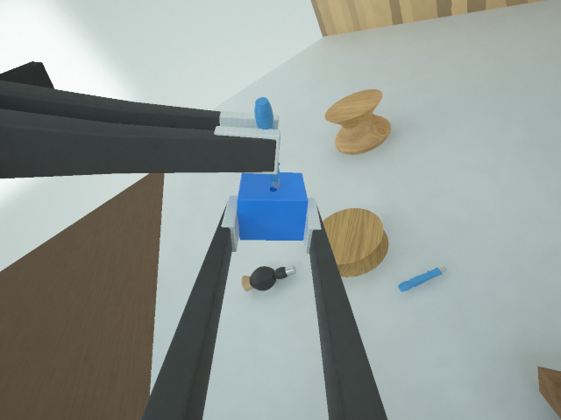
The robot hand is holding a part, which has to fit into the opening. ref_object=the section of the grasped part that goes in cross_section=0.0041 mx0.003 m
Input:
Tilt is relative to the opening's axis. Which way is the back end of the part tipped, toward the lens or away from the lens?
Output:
Toward the lens

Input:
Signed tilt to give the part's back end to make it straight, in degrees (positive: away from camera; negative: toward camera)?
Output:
+16°

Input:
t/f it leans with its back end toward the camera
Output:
true

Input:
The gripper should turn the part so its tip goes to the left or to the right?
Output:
So the tip goes to the left.

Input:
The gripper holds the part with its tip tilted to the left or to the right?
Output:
The tip is tilted to the right.

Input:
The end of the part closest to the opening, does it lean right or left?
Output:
It leans right.

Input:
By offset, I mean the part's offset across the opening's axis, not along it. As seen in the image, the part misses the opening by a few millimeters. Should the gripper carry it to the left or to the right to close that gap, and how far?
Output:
To the left, 1.7 mm

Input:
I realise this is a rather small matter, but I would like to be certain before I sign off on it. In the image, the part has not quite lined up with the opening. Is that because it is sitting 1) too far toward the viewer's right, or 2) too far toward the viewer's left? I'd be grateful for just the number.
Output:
1

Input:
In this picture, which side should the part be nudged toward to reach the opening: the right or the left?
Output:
It should be nudged toward the left.
